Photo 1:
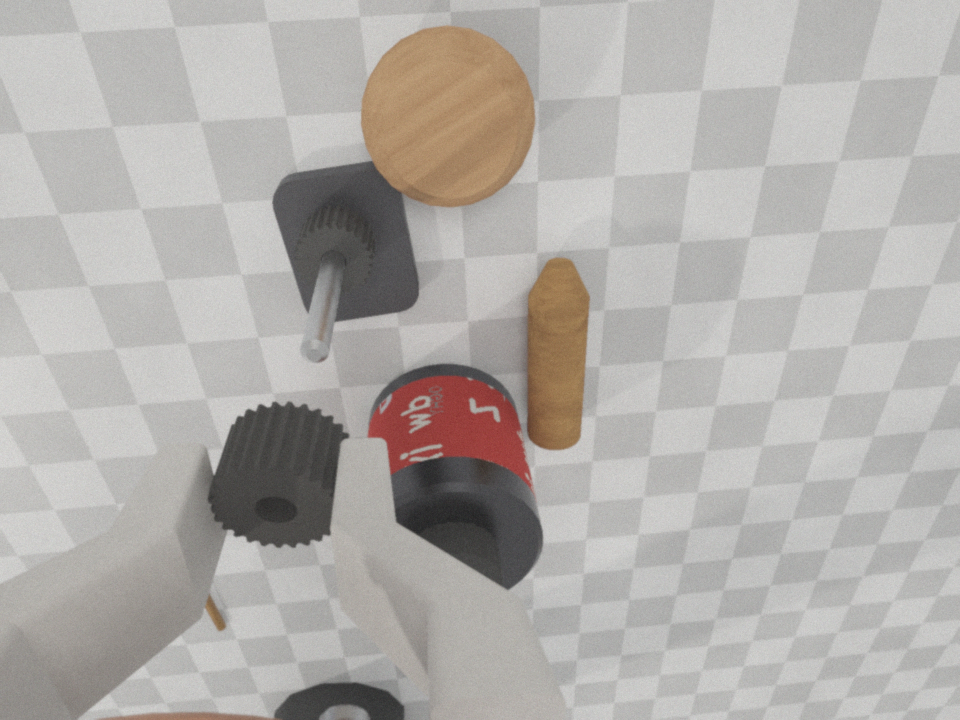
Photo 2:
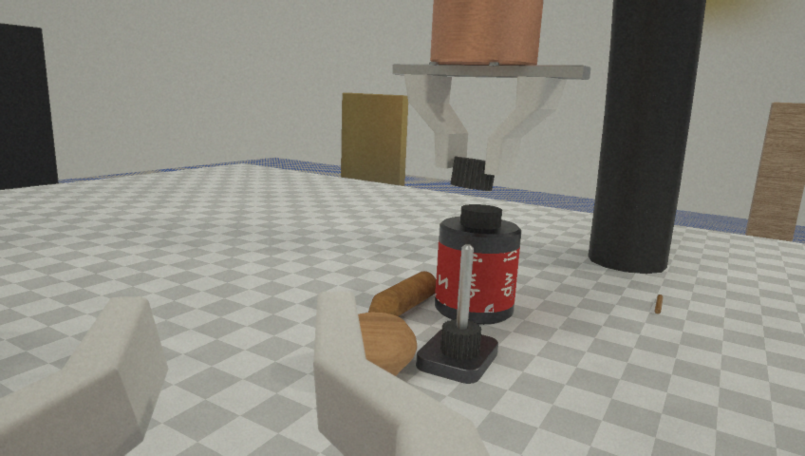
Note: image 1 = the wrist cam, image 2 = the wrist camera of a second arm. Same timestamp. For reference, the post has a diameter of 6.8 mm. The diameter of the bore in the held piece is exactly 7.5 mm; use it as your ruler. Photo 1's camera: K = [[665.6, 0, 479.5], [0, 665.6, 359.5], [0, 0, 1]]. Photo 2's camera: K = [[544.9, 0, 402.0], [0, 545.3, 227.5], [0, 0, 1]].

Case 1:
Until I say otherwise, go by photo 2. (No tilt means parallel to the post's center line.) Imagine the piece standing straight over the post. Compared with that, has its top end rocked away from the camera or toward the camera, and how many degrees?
Away from the camera, 5 degrees.

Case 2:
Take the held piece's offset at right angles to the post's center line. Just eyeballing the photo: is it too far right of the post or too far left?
It's too far left.

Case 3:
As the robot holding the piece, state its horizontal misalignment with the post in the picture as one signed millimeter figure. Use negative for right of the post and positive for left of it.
+0.7 mm

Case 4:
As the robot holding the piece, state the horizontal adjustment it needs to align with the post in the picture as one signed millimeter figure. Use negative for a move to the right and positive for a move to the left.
-0.7 mm

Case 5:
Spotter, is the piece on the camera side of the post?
Yes

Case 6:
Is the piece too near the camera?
Yes

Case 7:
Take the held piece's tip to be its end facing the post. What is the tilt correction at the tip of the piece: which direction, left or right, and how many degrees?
Right, 5°
